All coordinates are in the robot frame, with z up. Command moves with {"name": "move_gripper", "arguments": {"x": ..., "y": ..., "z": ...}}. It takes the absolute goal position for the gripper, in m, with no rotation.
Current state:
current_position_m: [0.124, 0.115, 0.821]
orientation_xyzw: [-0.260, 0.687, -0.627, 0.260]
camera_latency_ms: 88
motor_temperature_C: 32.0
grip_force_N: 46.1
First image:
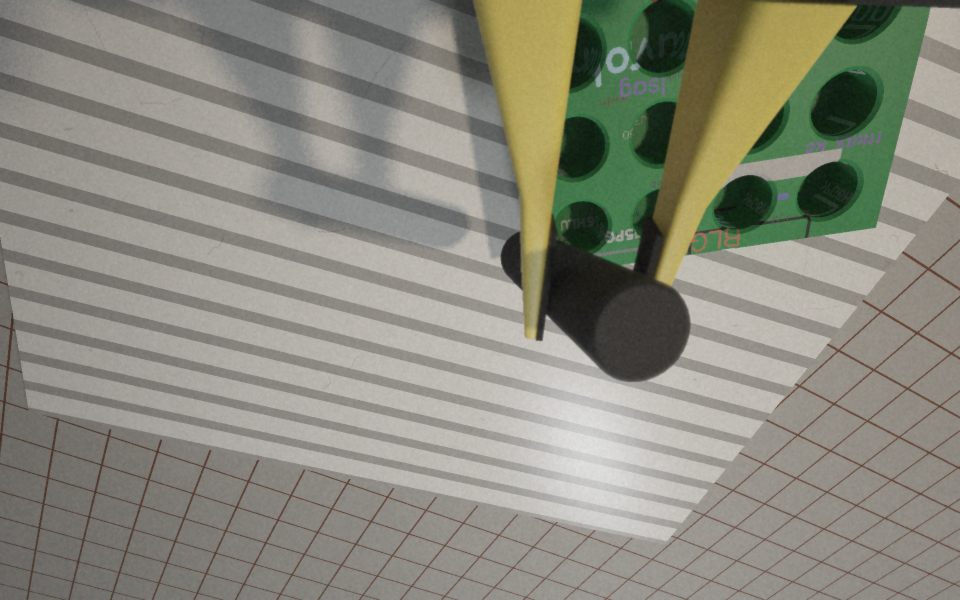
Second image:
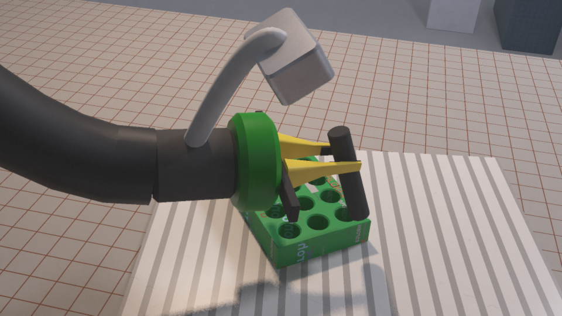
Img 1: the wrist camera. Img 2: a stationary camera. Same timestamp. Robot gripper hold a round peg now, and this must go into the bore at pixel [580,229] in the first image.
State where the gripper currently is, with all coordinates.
[0.124, 0.115, 0.821]
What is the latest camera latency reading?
88 ms
